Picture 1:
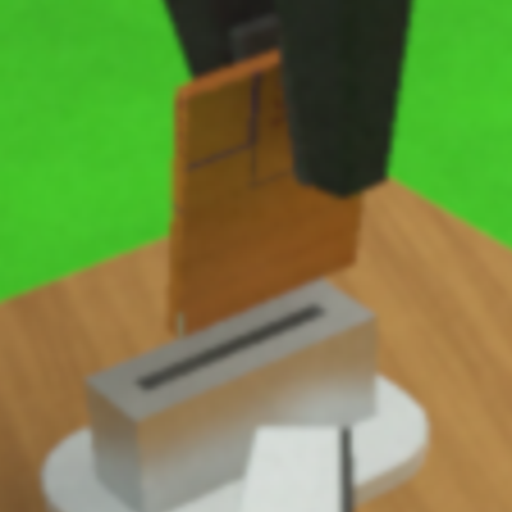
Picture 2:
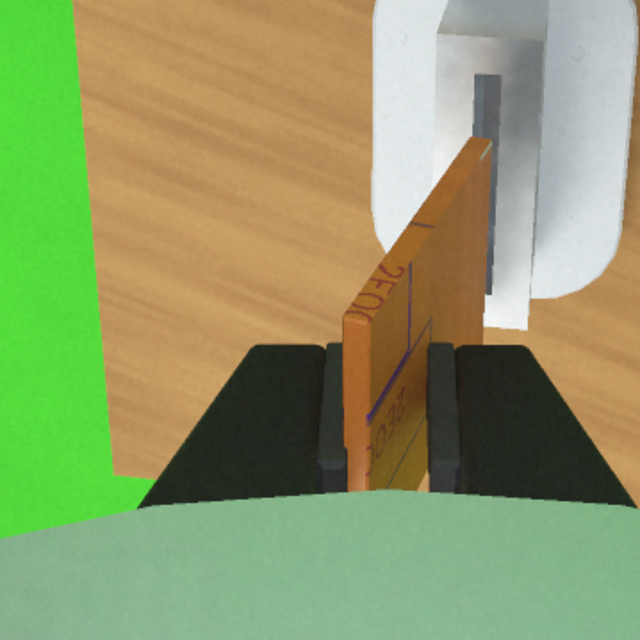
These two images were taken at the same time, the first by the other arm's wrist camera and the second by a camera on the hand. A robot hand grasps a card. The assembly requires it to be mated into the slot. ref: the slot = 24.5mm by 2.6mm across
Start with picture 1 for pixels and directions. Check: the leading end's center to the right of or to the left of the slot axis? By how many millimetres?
right, 4 mm
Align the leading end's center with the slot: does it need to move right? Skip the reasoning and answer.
no
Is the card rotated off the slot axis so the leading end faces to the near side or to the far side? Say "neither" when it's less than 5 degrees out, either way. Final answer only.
far side
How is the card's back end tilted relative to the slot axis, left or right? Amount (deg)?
right, 6 degrees
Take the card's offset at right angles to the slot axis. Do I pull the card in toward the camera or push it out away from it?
Pull it in toward the camera, 2 mm.
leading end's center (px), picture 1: (263, 297)
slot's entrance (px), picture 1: (233, 346)
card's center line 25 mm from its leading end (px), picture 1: (278, 112)
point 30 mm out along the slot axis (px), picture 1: (218, 100)
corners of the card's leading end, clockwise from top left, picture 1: (166, 331), (344, 255), (355, 265), (177, 342)
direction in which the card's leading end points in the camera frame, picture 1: [-0.08, 0.70, 0.71]
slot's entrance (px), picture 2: (483, 188)
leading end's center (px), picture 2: (477, 249)
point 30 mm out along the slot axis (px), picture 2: (448, 373)
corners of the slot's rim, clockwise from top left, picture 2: (474, 73), (501, 75), (492, 295), (466, 292)
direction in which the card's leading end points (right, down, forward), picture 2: [0.32, -0.32, 0.89]
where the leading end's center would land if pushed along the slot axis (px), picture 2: (481, 225)
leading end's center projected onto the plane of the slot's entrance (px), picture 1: (265, 333)
